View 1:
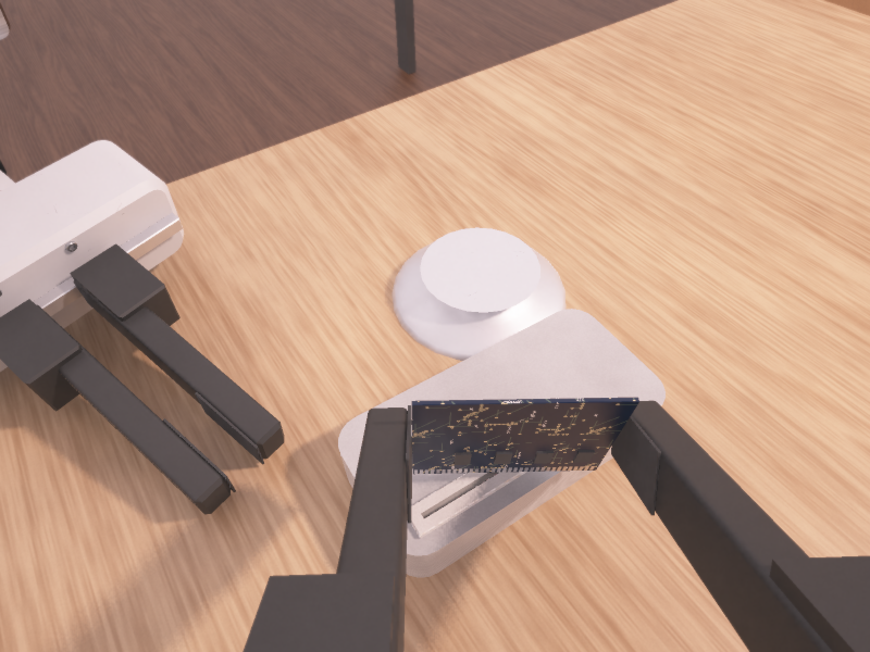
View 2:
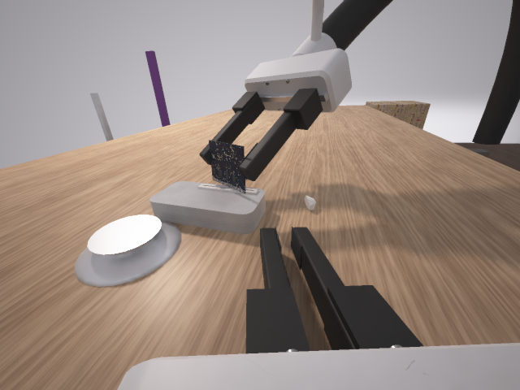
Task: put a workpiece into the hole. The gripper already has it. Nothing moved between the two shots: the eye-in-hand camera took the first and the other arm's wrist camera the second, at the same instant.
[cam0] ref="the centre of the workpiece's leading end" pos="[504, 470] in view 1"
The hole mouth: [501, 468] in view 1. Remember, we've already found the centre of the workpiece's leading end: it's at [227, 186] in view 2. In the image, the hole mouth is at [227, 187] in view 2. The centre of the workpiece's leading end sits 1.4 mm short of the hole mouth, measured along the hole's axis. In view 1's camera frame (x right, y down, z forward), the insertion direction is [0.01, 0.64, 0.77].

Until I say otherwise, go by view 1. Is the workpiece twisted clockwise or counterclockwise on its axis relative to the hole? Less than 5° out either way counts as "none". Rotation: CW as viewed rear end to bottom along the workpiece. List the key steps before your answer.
Across its bottom, its midline runs from [416, 472] to [592, 468]
Matched to the hole, that would run from [429, 516] to [572, 428]
So it's rolled about 30° clockwise
Final answer: Clockwise

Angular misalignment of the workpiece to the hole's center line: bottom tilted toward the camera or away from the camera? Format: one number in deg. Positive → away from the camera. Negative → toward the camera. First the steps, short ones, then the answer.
Bottom at [504, 470]
50 mm back along its center line: [525, 403]
If it were straight, that would be at [518, 395]
The difference has a component of 7.0 px toward the camera
At about 2.83 px/mm, that's 7.0 / 2.83 = 2.5 mm
Its rear end leans asin(2.5 / 50) = 3° that way, so its bottom points away from the camera
Final answer: 3

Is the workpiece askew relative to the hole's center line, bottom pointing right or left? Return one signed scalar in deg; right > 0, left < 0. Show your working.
Bottom at [504, 470]
50 mm back along its center line: [525, 403]
If it were straight, that would be at [518, 395]
The difference has a component of 8.6 px right
At about 3.42 px/mm, that's 8.6 / 3.42 = 2.5 mm
Its rear end leans asin(2.5 / 50) = 3° that way, so its bottom points left
Final answer: -3

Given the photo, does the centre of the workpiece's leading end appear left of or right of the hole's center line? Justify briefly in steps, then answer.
Bottom at [504, 470], hole at [501, 468]
Gap along the axis ≈ 1.4 mm
Pushed straight in, it lands at [504, 471]
Its miss has a component of 3.9 px right
Scale that way ≈ 2.75 px/mm
Offset = 3.9 / 2.75 = 1.4 mm
Final answer: Right
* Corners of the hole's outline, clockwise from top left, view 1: [422, 512], [568, 423], [572, 427], [425, 518]
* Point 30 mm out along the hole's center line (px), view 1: [508, 427]
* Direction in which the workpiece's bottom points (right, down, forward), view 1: [-0.03, 0.59, 0.80]
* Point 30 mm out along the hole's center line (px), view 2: [224, 164]
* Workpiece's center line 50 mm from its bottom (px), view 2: [224, 144]
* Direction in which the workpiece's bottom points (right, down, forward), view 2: [0.02, 0.92, 0.40]
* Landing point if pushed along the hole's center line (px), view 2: [227, 187]

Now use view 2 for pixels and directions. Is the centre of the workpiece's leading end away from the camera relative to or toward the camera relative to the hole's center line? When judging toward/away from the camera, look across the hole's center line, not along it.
Away

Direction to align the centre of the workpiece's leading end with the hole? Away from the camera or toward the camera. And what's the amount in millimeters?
Toward, 1.7 mm
